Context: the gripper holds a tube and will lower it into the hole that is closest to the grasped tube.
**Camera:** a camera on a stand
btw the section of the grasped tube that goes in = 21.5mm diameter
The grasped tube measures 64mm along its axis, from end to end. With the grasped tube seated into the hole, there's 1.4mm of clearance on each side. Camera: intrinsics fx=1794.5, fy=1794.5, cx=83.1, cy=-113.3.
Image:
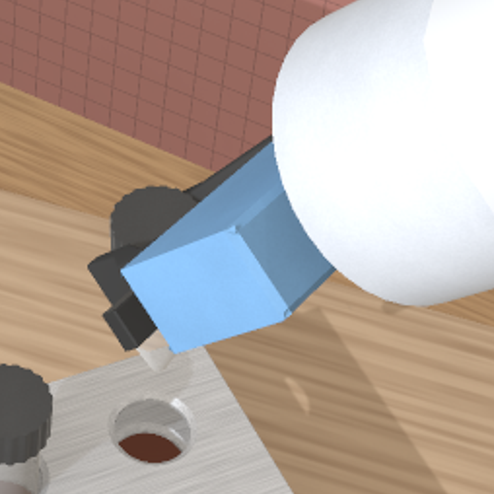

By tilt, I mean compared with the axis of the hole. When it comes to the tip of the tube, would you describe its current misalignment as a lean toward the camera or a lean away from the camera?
Away
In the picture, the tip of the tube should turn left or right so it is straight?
left
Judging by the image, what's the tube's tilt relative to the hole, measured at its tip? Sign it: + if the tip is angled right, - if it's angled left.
5°
